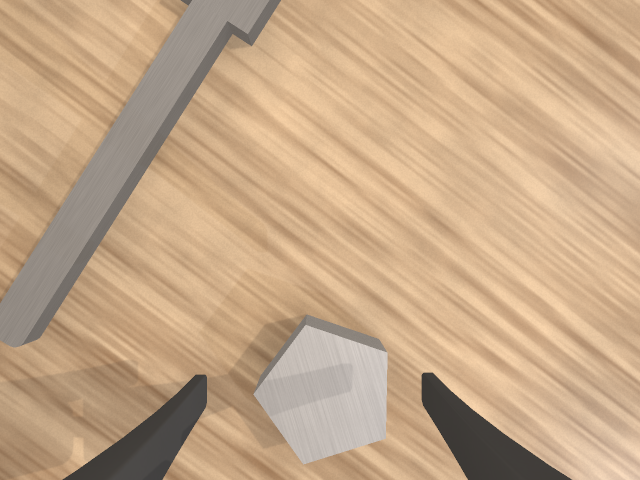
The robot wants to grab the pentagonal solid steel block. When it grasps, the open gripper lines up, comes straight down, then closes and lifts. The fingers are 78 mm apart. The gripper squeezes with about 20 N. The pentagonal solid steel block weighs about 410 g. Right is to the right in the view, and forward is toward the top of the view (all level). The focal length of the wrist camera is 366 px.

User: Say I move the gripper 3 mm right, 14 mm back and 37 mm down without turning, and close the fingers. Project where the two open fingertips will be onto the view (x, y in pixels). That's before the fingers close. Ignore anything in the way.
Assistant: (236, 386) and (404, 385)

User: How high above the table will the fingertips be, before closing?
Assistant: 12 mm

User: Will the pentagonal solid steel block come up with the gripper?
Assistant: Yes.

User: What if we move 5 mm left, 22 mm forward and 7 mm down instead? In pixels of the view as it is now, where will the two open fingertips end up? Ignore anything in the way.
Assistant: (198, 323) and (402, 321)

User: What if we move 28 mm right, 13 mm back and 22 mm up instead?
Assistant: (279, 463) and (535, 460)

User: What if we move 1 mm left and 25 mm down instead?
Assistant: (222, 365) and (403, 363)

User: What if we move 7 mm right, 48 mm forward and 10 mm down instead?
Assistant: (232, 255) and (432, 255)
